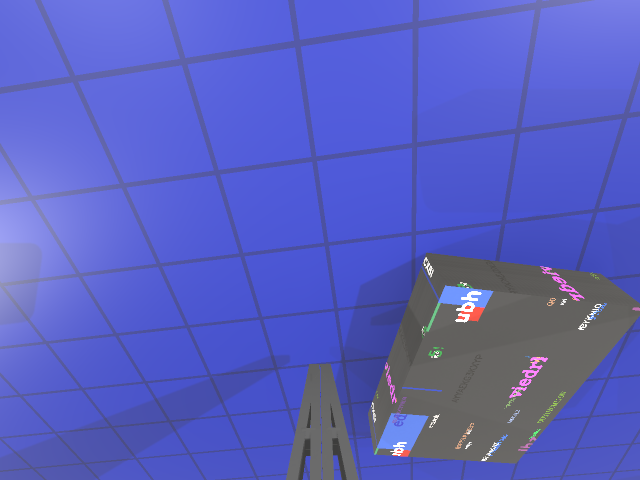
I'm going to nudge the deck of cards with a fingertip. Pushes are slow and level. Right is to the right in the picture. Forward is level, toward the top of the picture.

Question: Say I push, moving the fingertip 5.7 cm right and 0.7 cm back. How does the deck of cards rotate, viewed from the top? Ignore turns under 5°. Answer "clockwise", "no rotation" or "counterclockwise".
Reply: no rotation
